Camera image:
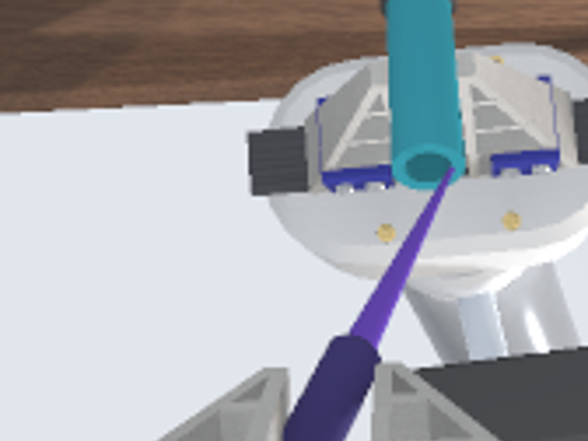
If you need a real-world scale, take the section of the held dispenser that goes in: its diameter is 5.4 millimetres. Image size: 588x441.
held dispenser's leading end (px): (451, 168)
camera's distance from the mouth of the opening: 18.2 cm
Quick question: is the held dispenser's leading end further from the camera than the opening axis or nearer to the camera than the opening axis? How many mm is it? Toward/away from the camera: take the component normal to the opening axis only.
2 mm nearer
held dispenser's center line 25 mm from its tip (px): (400, 267)
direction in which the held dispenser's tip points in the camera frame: [0.33, -0.69, 0.65]
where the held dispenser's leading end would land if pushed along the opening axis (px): (451, 161)
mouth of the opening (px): (428, 168)
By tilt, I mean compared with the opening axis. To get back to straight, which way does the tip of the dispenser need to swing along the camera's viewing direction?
Toward the camera
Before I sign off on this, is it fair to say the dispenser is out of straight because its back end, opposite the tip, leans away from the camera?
No
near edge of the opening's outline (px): (427, 152)
